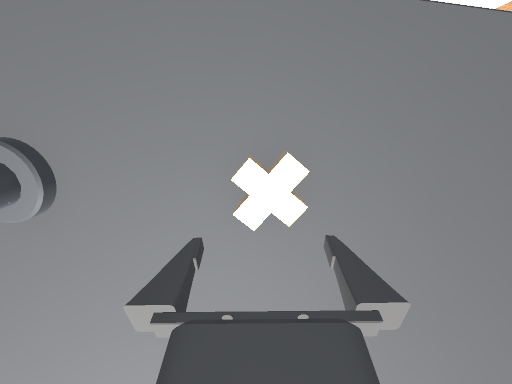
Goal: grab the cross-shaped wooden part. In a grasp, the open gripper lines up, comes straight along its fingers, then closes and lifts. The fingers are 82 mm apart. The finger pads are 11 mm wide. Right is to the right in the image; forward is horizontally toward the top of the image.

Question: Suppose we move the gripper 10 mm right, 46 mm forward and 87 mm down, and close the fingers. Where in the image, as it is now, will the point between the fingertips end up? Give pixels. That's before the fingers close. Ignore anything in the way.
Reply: [273, 154]

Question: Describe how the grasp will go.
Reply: It slips out as the fingers close.
